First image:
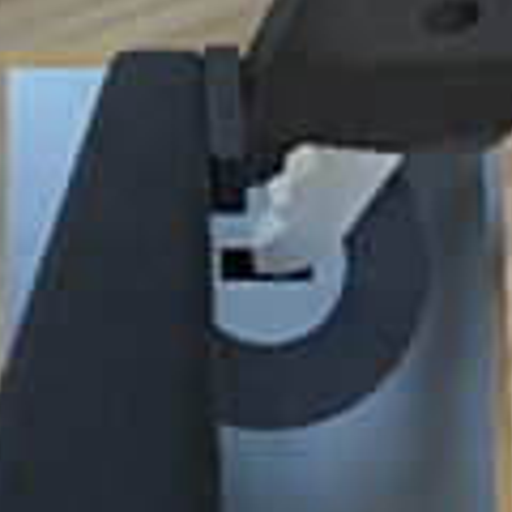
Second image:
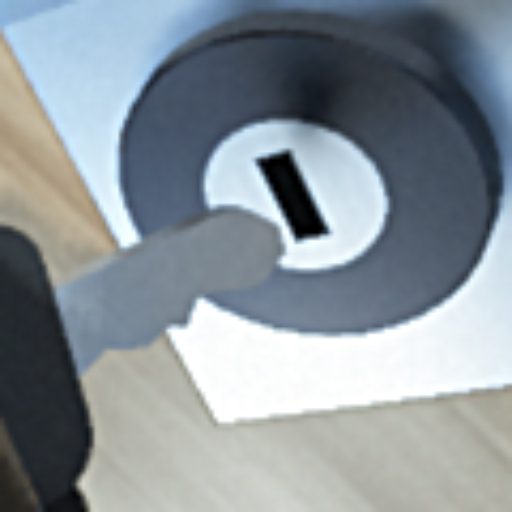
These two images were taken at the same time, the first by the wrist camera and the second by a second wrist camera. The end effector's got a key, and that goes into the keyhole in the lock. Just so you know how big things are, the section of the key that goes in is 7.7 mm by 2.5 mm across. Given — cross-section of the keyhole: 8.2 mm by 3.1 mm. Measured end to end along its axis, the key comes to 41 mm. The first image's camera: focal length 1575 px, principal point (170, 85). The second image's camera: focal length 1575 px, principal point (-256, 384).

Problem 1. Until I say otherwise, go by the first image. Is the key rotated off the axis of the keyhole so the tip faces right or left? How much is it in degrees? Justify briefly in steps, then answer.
Tip at (268, 260)
30 mm back along its center line: (408, 53)
If it were straight, that would be at (295, 246)
The difference has a component of 123.7 px right
At about 14.94 px/mm, that's 123.7 / 14.94 = 8.3 mm
Its rear end leans asin(8.3 / 30) = 16° that way, so its tip points left
Answer: left, 16°
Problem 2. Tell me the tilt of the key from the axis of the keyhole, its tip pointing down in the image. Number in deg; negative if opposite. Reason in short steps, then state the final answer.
Tip at (268, 260)
30 mm back along its center line: (408, 53)
If it were straight, that would be at (295, 246)
The difference has a component of 199.5 px up in the image
At about 14.86 px/mm, that's 199.5 / 14.86 = 13.4 mm
Its rear end leans asin(13.4 / 30) = 27° that way, so its tip points down in the image
Answer: +27
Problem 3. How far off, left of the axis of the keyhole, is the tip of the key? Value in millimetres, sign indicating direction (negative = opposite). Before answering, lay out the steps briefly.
Tip at (268, 260), keyhole at (266, 264)
Gap along the axis ≈ 5.3 mm
Pushed straight in, it lands at (264, 262)
Its miss has a component of 1.6 px left
Scale that way ≈ 11.47 px/mm
Offset = 1.6 / 11.47 = 0.1 mm
Answer: +0.1
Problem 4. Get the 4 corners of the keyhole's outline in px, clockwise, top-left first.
(219, 246), (313, 246), (314, 281), (219, 282)
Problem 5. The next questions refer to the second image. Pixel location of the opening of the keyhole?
(293, 196)
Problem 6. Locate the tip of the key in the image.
(272, 238)
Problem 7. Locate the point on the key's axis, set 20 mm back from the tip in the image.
(56, 339)
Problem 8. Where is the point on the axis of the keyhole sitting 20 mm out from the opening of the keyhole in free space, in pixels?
(212, 358)
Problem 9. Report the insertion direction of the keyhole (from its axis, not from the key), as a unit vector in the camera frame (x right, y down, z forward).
[0.49, -0.64, 0.60]
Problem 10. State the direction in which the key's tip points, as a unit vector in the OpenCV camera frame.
[0.87, -0.39, 0.30]
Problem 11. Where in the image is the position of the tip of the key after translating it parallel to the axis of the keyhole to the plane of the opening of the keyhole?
(292, 198)
